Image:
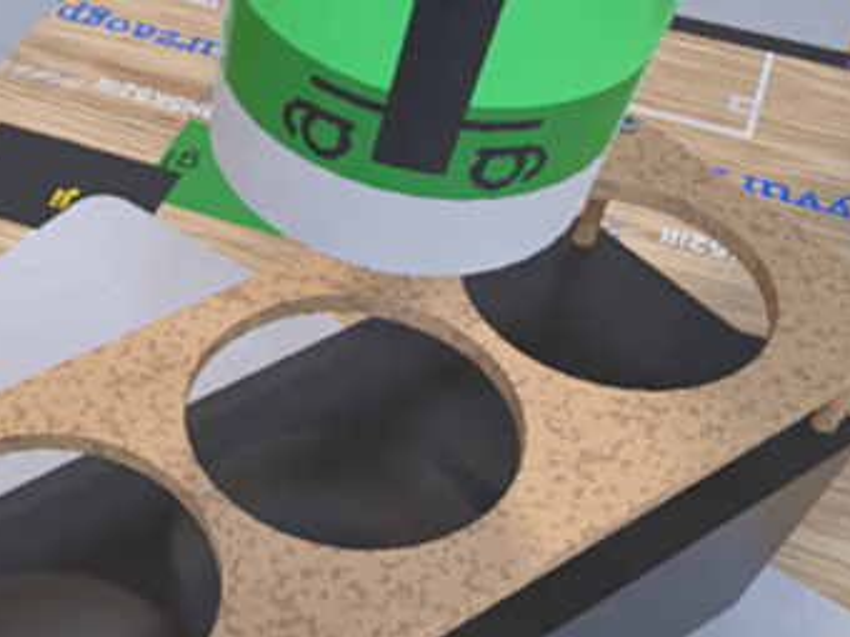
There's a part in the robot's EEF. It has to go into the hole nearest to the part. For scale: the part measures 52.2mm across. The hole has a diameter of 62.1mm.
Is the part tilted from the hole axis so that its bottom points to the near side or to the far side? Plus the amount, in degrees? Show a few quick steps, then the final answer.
If it were straight, the part would be seen about 55° from end-on
It's seen about 54° from end-on
Its rear end leans 55 - 54 = 1° to the near side, so its bottom points to the far side
=> Far side, 1°

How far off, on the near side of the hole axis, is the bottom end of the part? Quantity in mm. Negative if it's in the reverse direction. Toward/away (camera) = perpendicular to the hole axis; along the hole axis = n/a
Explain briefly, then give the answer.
Bottom at (394, 153), hole at (353, 412)
Gap along the axis ≈ 55.6 mm
Pushed straight in, it lands at (340, 422)
Its miss has a component of 12.6 px to the near side
Scale that way ≈ 4.1 px/mm
Offset = 12.6 / 4.1 = 3.1 mm
=> 3.1

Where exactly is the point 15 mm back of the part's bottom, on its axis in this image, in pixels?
(423, 54)

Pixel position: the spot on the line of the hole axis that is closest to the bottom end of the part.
(410, 142)

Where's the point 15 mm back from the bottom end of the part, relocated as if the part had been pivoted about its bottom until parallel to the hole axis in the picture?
(414, 51)

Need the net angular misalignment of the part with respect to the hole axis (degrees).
5°
